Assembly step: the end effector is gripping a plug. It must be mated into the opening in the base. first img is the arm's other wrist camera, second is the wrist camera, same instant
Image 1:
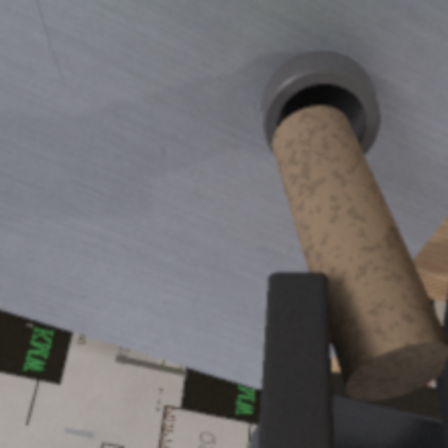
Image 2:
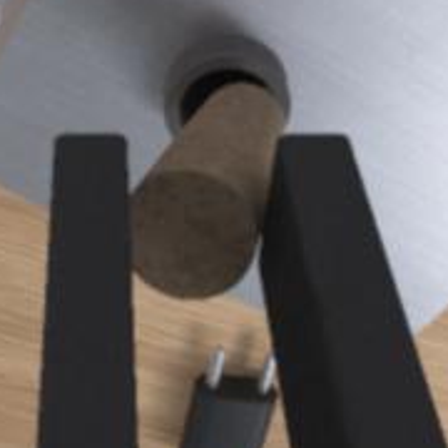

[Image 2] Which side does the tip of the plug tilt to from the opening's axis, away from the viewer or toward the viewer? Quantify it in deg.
17° away
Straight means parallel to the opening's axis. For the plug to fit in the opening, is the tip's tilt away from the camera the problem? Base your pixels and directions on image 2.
Yes
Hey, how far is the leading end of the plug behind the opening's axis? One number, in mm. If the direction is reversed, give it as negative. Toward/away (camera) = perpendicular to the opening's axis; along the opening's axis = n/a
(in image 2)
0.5
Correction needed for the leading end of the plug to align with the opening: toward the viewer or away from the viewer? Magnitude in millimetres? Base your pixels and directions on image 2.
0.5 mm toward
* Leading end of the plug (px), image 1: [310, 137]
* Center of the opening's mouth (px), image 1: [322, 126]
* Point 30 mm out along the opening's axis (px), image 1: [340, 254]
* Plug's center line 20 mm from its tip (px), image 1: [351, 245]
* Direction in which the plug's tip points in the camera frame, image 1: [-0.27, -0.86, 0.44]
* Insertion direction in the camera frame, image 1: [-0.06, -0.73, 0.68]
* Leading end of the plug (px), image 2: [242, 126]
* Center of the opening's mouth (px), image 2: [227, 111]
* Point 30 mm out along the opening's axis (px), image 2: [238, 247]
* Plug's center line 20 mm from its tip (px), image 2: [218, 172]
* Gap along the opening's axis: 3.4 mm
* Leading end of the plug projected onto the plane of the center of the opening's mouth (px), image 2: [240, 113]
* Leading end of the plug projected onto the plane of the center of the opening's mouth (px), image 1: [309, 125]
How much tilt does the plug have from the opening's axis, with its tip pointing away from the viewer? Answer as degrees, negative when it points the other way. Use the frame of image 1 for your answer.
-17
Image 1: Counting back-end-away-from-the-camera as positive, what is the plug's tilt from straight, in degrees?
17 degrees
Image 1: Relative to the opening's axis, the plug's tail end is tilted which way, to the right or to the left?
Right
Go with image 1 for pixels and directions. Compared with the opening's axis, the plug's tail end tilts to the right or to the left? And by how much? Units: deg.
10° right
